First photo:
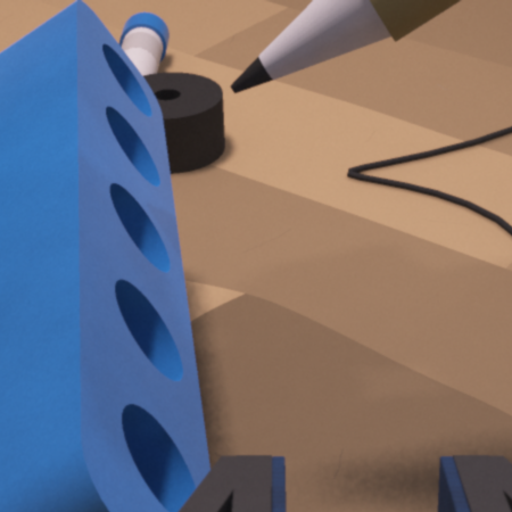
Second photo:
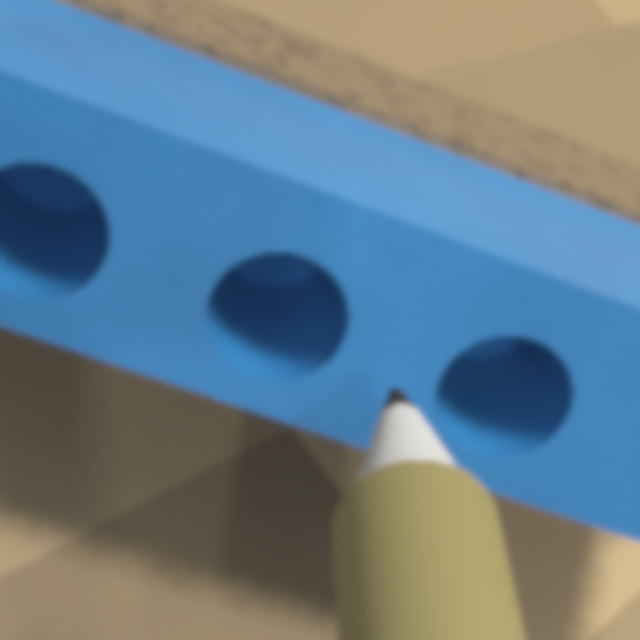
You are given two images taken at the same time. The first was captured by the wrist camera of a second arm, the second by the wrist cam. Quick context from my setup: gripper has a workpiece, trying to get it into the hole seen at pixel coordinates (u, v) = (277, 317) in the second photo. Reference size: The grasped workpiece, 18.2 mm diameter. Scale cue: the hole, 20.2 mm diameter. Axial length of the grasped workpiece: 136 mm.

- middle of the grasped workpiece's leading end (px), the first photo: (232, 89)
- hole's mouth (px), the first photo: (140, 227)
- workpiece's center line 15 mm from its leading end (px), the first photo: (298, 47)
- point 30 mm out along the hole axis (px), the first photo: (270, 145)
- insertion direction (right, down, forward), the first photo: [-0.84, 0.50, 0.21]
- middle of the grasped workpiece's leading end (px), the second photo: (395, 393)
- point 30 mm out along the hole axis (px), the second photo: (278, 422)
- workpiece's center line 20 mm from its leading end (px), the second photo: (407, 476)
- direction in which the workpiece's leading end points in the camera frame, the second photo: [-0.03, -0.50, 0.87]
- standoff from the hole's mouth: 28.4 mm
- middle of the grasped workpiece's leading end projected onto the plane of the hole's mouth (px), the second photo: (382, 296)
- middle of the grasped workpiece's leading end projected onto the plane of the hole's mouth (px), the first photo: (113, 166)
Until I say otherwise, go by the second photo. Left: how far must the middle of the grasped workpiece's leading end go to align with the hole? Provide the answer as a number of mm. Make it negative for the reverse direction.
14.9
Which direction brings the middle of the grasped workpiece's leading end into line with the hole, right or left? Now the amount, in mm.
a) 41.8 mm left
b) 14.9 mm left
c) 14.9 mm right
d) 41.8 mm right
b
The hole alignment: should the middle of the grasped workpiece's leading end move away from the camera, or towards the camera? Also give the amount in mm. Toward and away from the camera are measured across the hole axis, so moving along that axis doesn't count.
2.1 mm away
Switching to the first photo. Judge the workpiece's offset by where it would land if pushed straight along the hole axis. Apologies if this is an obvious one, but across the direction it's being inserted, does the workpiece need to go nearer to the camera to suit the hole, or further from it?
nearer
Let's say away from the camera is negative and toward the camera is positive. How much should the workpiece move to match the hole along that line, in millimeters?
+7.8 mm
